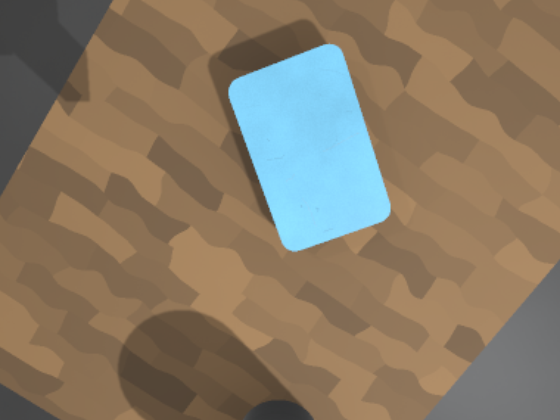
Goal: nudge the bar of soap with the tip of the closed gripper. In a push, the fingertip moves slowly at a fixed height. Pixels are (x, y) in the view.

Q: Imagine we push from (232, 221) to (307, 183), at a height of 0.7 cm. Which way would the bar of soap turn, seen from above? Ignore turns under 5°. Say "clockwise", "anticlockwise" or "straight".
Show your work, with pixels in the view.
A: In the view, it goes mostly right.
The center of mass is at (310, 151).
The push's line passes below the center of mass.
Pushing right, below the center of mass, turns it counterclockwise.
Answer: anticlockwise
